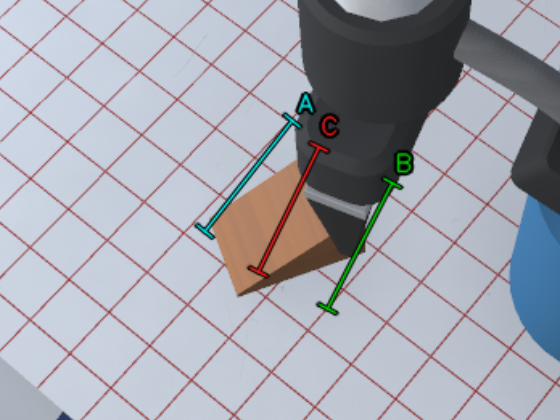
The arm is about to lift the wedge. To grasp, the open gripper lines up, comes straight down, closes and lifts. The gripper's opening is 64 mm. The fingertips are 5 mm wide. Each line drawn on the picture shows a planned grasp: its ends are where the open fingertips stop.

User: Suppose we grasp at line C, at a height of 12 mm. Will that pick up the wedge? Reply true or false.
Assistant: false
